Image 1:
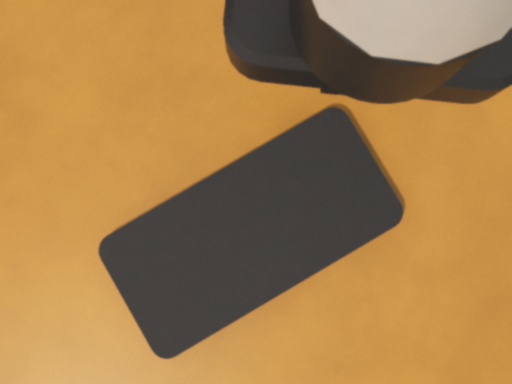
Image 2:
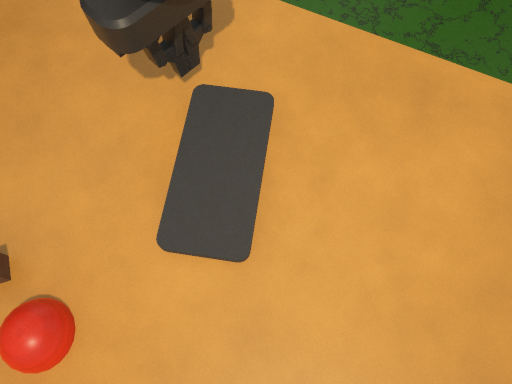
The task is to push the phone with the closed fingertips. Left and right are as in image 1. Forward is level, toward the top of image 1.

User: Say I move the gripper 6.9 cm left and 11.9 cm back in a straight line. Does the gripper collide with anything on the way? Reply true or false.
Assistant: false
